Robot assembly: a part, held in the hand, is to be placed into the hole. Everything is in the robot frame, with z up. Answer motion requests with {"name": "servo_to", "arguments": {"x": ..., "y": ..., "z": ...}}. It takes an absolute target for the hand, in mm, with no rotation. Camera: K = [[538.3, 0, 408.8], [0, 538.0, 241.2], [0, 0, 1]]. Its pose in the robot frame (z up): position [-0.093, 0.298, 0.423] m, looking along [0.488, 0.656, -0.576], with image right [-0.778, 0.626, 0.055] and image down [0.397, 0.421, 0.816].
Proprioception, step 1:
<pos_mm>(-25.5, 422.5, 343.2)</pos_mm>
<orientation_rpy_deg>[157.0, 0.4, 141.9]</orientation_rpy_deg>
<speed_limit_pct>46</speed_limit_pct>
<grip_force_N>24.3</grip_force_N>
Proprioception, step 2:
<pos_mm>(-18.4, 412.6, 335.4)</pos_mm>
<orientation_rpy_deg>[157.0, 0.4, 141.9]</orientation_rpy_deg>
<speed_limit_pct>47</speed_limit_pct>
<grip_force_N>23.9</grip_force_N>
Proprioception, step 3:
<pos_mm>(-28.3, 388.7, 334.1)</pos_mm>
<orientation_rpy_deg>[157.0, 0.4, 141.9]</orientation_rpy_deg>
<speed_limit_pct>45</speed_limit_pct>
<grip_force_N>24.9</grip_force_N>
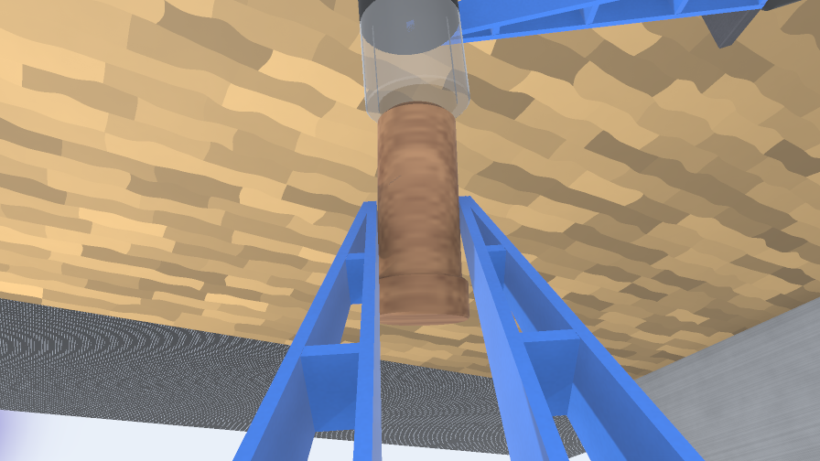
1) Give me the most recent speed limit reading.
45%
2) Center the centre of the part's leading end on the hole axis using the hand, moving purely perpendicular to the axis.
{"name": "servo_to", "arguments": {"x": -30.3, "y": 386.9, "z": 335.0}}
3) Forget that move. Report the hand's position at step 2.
(-18.4, 412.6, 335.4)
